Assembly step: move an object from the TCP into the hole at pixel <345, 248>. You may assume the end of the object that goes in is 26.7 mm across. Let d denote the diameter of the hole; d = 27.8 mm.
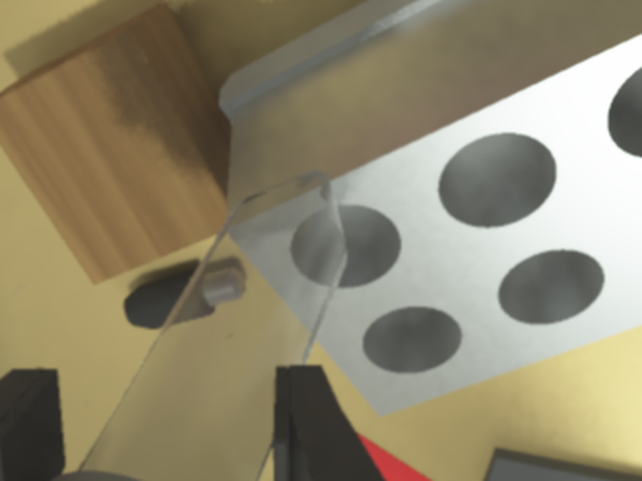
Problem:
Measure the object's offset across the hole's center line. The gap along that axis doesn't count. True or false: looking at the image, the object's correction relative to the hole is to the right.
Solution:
True
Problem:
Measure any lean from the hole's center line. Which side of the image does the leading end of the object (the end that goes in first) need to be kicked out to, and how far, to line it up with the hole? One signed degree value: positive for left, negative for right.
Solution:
18°
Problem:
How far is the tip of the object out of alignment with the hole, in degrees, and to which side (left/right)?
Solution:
18 degrees, right
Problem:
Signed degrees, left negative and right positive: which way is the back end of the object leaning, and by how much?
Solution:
-18°
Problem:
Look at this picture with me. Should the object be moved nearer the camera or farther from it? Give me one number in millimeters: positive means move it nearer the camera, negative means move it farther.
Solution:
-22 mm
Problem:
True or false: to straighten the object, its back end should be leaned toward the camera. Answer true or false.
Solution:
false
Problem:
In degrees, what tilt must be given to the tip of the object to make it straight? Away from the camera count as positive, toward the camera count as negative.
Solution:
-4°
